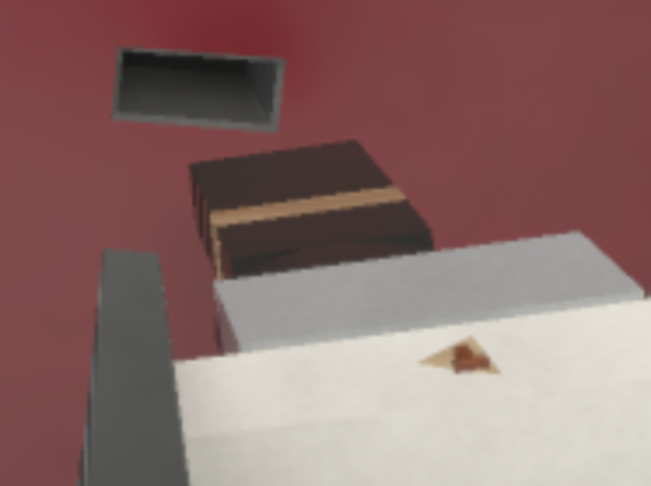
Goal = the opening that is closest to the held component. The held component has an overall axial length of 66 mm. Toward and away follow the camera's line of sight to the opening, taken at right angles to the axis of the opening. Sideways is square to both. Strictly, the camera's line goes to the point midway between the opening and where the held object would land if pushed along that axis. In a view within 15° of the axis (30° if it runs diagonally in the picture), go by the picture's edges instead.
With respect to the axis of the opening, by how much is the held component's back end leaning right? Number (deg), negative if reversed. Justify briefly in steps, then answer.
Tip at (274, 181)
50 mm back along its center line: (422, 425)
If it were straight, that would be at (380, 422)
The difference has a component of 37.7 px right
At about 13.69 px/mm, that's 37.7 / 13.69 = 2.8 mm
Its back end leans asin(2.8 / 50) = 3° that way, so its tip points left
So: 3
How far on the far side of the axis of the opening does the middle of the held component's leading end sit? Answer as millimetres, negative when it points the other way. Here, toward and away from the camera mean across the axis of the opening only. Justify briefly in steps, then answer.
Tip at (274, 181), opening at (197, 89)
Gap along the axis ≈ 18.3 mm
Pushed straight in, it lands at (250, 128)
Its miss has a component of 54.7 px to the far side
Scale that way ≈ 7.8 px/mm
Offset = 54.7 / 7.8 = 7.0 mm
So: 7.0
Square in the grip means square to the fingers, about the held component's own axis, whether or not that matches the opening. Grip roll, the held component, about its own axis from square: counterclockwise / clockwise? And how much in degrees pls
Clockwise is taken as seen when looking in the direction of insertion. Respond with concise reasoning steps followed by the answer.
Across its tip, its midline runs from (194, 193) to (354, 170)
Square in the fingers, that would run from (194, 177) to (353, 186)
So it's rolled about 13° counterclockwise
So: 13° counterclockwise
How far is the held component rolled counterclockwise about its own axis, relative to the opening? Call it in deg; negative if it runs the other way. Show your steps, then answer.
Across its tip, its midline runs from (194, 193) to (354, 170)
Matched to the opening, that would run from (194, 177) to (353, 186)
So it's rolled about 13° counterclockwise
So: 13
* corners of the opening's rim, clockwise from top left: (123, 52), (279, 64), (271, 126), (117, 114)
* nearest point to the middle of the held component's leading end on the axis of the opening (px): (215, 138)
